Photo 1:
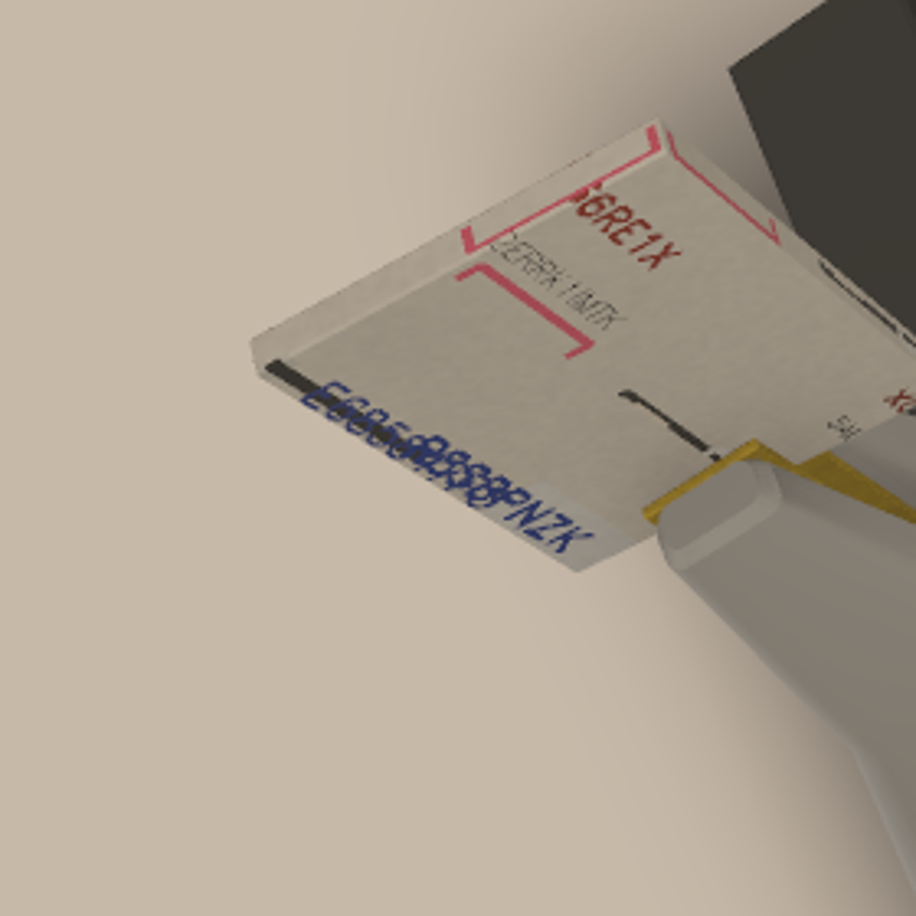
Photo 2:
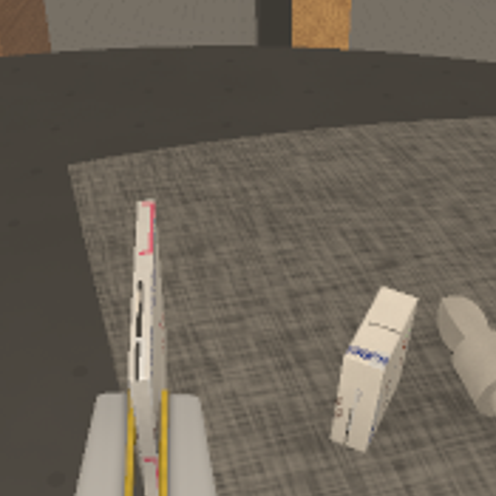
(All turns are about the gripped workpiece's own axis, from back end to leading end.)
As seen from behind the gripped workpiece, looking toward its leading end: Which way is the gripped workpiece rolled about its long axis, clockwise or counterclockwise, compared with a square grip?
Counterclockwise
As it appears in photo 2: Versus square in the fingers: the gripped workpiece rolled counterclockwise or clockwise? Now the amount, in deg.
5 degrees counterclockwise
